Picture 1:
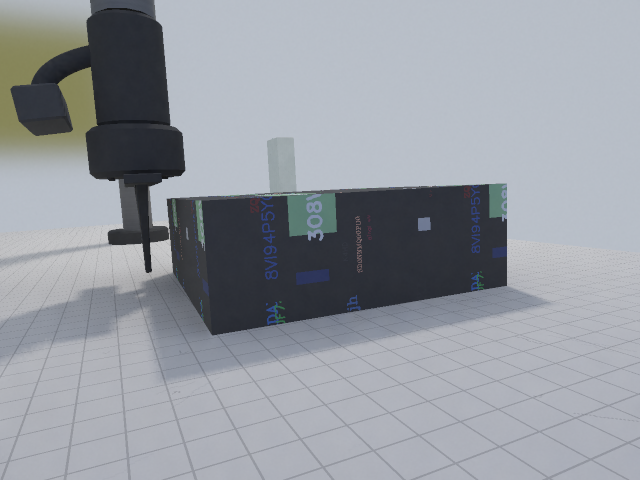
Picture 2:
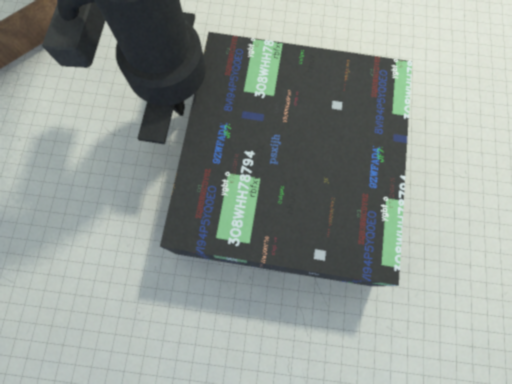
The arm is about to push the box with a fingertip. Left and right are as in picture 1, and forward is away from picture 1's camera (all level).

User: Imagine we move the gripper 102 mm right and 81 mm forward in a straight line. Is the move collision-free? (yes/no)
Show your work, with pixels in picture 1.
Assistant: Path of the gripper's tip: (148, 271) to (286, 250)
Height above the table: 13 mm to 13 mm
After 21 mm, a finger hits the box at (170, 198).
Answer: no
